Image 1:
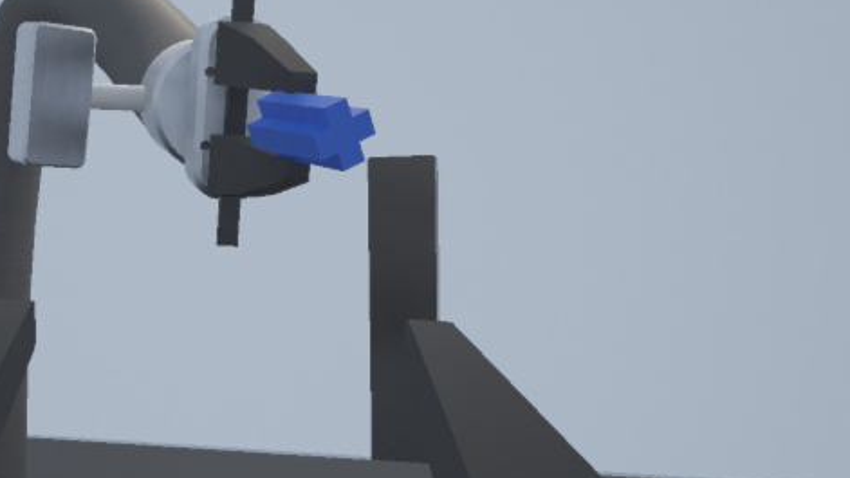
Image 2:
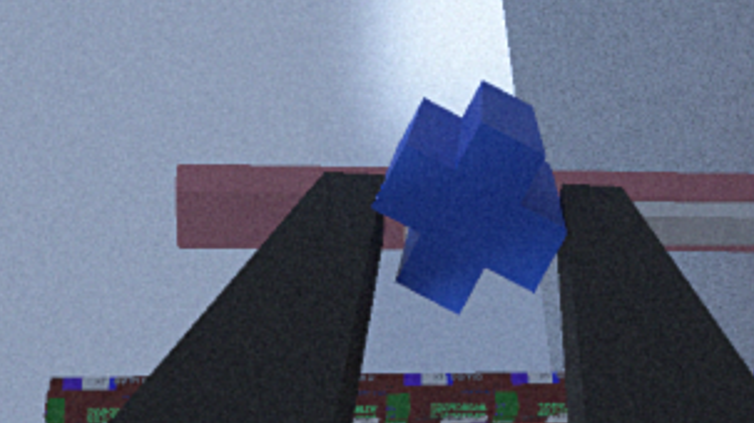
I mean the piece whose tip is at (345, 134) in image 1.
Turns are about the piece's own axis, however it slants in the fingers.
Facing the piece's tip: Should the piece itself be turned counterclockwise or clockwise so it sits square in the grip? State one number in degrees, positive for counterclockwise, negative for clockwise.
-25

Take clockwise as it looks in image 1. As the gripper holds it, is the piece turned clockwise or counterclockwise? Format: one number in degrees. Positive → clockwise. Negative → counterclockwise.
-25

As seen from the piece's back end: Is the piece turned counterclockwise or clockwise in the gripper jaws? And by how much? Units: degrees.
Clockwise, 25°
